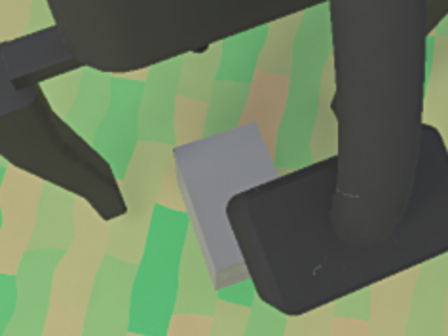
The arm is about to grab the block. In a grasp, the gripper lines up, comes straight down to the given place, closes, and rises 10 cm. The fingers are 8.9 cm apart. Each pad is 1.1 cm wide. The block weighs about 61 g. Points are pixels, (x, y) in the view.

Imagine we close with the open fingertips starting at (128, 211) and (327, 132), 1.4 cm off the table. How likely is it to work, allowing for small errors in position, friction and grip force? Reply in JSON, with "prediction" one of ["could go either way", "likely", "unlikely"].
{"prediction": "likely"}
